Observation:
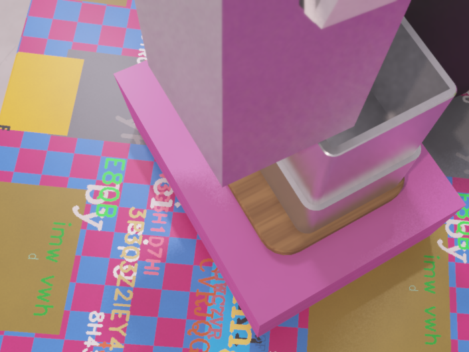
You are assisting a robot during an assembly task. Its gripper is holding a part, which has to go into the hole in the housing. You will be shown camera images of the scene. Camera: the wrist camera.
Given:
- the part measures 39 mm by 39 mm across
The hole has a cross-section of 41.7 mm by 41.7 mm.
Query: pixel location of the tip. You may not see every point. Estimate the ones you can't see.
(252, 98)
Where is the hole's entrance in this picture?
(353, 61)
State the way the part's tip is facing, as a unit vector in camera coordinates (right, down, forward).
[-0.15, 0.32, 0.94]
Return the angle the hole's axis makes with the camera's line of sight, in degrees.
40.2°
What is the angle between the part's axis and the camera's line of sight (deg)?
37.2°
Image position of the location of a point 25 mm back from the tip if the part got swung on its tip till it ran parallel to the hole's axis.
(253, 28)
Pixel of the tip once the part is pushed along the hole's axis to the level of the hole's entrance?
(252, 113)
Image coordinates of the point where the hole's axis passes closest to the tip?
(359, 45)
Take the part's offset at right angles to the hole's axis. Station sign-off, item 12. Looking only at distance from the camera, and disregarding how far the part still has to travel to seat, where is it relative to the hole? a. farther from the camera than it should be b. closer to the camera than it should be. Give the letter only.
b
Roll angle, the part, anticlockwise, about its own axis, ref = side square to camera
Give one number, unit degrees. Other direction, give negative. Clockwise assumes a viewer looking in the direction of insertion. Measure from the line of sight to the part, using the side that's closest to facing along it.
34.2
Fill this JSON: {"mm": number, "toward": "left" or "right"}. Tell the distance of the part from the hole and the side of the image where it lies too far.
{"mm": 25.7, "toward": "left"}
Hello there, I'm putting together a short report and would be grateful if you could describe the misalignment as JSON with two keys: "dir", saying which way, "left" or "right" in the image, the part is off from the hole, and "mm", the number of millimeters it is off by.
{"dir": "left", "mm": 25.7}
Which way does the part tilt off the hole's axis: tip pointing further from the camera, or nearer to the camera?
nearer
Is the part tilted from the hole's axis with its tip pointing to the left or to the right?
left
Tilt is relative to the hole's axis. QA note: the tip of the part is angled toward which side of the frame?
Left
